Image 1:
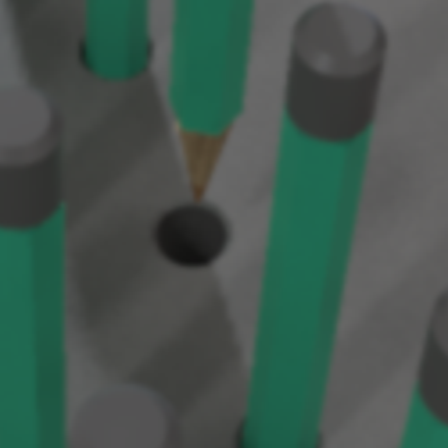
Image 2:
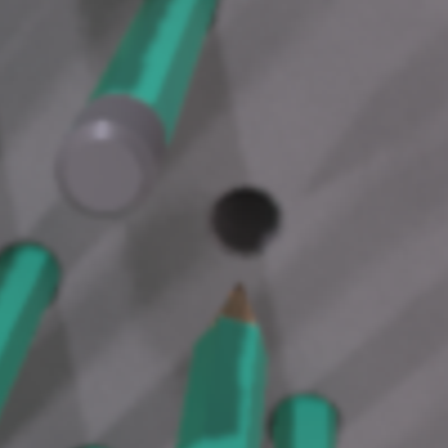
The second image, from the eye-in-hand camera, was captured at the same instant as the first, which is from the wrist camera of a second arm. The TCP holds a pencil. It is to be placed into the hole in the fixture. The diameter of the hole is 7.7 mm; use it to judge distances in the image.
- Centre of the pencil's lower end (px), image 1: x=197, y=199
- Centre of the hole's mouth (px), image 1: x=191, y=232
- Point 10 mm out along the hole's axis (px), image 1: x=195, y=180
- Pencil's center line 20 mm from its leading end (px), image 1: x=207, y=88
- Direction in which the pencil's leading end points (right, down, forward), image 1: [-0.03, 0.67, 0.74]
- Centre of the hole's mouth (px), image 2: x=245, y=221
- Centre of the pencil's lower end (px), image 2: x=239, y=285
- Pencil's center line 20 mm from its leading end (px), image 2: x=229, y=362
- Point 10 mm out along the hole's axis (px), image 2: x=241, y=249
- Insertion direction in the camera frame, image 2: [0.00, -0.28, 0.96]
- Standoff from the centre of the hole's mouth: 11.8 mm
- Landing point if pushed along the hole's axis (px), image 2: x=244, y=250
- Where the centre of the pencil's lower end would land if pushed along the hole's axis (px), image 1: x=193, y=260

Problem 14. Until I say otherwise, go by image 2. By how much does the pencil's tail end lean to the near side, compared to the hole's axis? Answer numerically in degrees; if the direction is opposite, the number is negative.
-2

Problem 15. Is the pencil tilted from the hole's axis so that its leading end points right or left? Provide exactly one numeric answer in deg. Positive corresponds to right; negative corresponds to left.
0

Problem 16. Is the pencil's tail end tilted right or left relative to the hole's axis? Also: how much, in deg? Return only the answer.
0 degrees

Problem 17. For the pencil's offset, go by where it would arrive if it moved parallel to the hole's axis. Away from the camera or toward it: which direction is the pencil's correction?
Toward the camera.

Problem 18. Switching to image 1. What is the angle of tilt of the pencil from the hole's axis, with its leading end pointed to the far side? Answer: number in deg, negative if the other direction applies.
2
